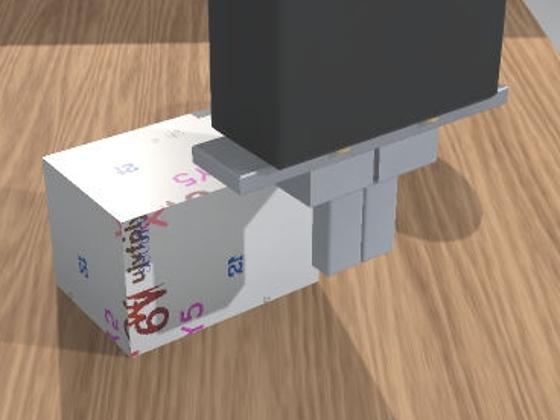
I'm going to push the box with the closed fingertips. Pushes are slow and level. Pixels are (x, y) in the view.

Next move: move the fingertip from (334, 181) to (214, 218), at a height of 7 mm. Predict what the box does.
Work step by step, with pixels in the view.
In the view, it goes mostly left.
The center of mass is at (184, 221). Projected to the push's height, it's at (186, 266).
The push's line passes above the center of mass.
Pushing left, above the center of mass, turns it counterclockwise.
Answer: It slides, and turns counterclockwise by about 20° (seen from above).
